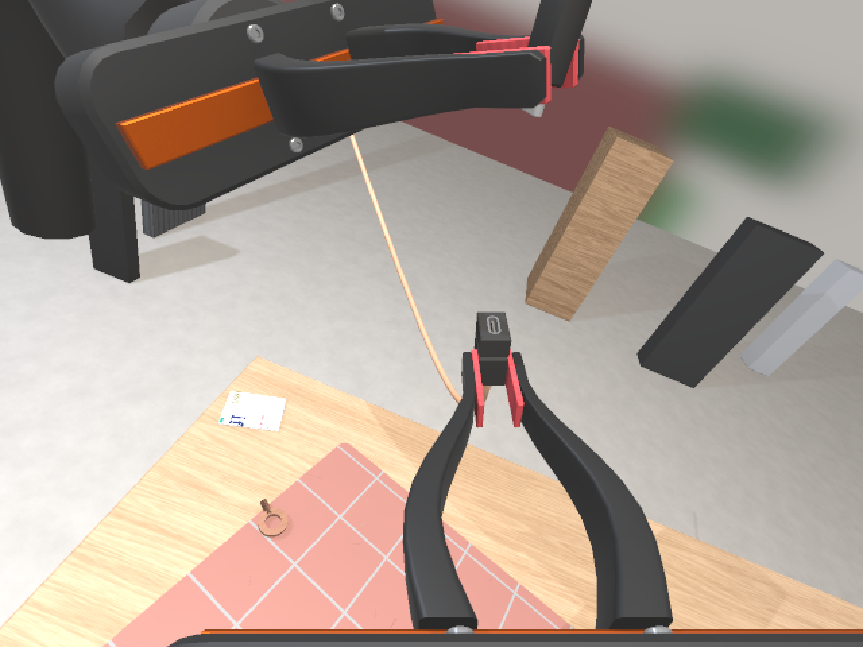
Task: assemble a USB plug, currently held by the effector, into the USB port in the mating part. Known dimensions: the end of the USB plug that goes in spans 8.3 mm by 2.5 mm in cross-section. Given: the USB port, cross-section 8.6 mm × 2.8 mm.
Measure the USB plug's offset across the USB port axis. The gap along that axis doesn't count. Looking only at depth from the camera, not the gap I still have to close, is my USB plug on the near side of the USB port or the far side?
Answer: It's on the near side.
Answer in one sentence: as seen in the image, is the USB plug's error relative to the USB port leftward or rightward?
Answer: Its error is rightward.
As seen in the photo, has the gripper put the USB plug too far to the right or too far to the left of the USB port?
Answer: It has put it too far to the right.
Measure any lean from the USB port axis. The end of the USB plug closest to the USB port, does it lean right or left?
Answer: It leans left.
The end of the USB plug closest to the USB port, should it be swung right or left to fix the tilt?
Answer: It should be swung right.
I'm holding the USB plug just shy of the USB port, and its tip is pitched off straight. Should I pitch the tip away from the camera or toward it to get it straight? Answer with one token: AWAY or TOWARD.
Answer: AWAY
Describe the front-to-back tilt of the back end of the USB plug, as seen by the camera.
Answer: Leaning away from the camera
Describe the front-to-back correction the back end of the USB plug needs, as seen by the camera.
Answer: Leaning toward the camera
